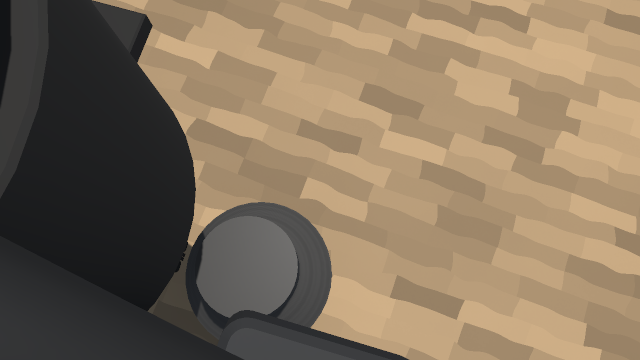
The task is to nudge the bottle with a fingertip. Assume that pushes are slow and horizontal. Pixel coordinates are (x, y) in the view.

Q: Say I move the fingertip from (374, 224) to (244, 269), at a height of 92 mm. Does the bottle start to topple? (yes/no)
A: yes
